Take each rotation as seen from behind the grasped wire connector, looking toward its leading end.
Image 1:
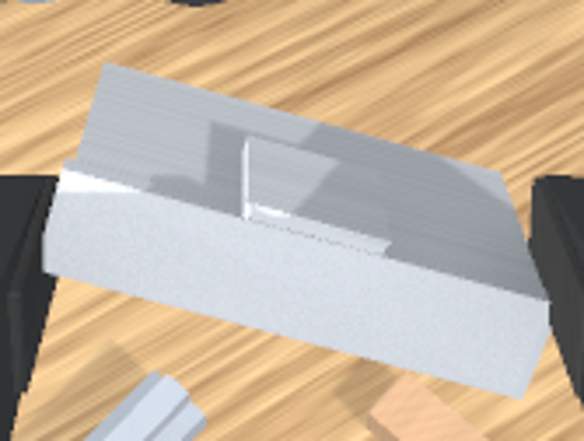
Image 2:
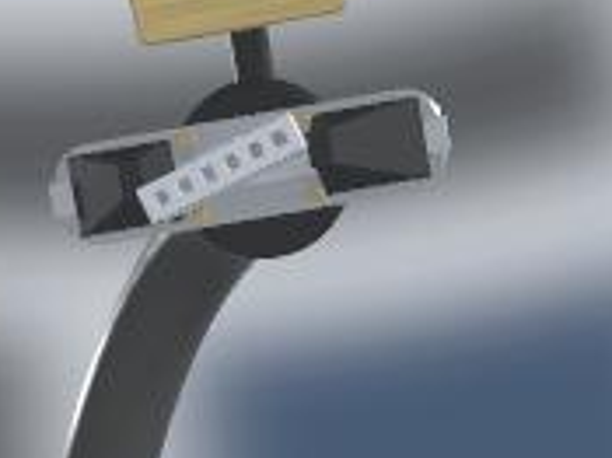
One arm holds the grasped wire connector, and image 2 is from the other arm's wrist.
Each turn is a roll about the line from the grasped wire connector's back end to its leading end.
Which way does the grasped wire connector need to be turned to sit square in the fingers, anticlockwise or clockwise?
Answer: Anticlockwise
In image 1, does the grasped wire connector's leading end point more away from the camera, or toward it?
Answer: Away
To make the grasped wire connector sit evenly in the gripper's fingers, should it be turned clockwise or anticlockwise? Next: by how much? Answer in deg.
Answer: Anticlockwise, 17 deg
